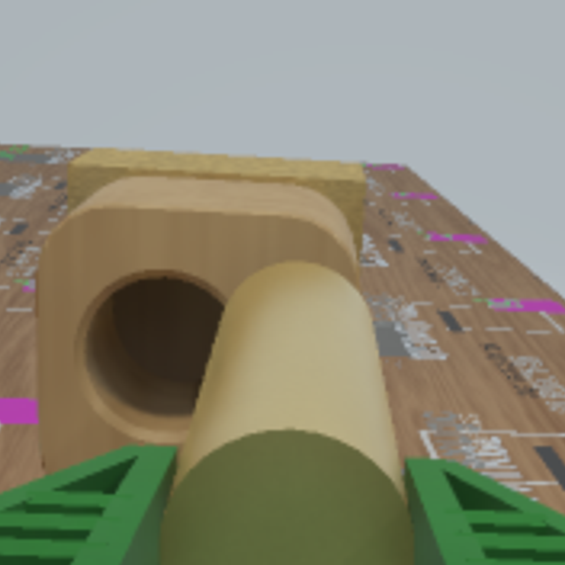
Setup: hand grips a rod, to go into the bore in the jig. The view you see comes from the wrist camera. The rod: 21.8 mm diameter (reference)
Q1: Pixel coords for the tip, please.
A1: (296, 339)
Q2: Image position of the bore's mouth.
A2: (163, 358)
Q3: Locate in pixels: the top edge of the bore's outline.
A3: (159, 278)
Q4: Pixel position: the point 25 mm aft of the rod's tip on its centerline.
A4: (294, 382)
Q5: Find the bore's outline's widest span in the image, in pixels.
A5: 162
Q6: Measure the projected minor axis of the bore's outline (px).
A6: 154
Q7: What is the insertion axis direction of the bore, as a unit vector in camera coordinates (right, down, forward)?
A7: [-0.03, -0.33, 0.94]
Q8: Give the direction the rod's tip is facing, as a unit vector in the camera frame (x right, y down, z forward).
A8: [-0.03, -0.33, 0.94]
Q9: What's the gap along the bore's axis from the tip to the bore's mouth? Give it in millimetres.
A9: Can't tell exactly when looking along the axis: about 0 to 12 mm. A look from the side would settle it.
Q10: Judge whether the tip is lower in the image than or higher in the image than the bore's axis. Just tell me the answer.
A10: higher
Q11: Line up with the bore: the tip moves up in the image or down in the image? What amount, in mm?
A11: 4 mm down
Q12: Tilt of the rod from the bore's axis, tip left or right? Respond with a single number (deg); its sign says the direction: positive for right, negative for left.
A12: 0
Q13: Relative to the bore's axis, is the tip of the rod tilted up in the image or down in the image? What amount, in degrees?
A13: 0 degrees
